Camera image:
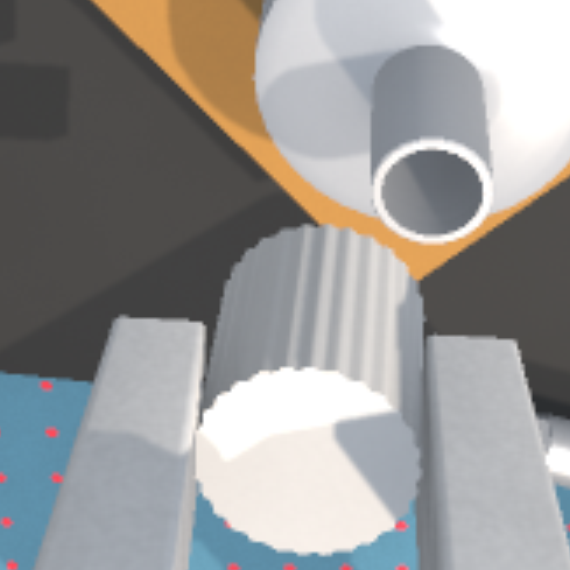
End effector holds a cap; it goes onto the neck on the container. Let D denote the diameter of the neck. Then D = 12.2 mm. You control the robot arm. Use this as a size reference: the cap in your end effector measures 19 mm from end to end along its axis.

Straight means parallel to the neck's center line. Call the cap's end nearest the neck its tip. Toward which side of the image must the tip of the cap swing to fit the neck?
Left
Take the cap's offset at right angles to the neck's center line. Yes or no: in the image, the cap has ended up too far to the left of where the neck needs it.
Yes
